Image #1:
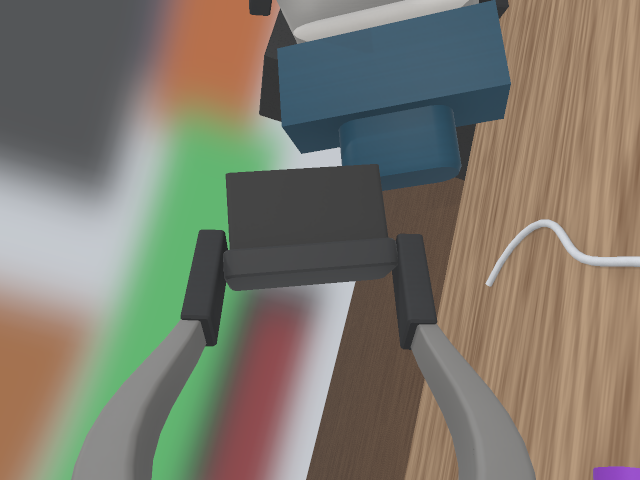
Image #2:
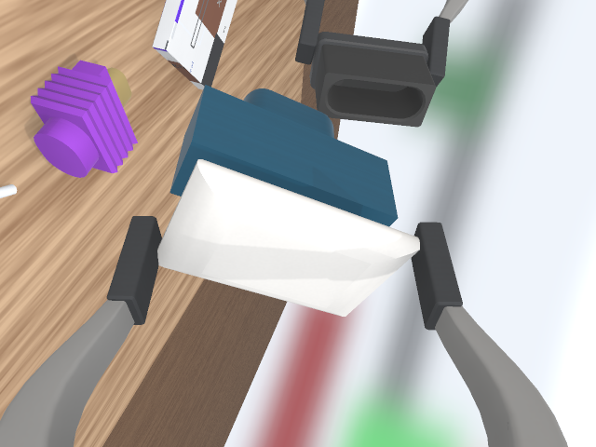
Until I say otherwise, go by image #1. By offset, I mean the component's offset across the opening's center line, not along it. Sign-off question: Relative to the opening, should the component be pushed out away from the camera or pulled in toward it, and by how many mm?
In toward the camera, 12 mm
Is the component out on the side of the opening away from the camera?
Yes
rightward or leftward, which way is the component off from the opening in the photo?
rightward
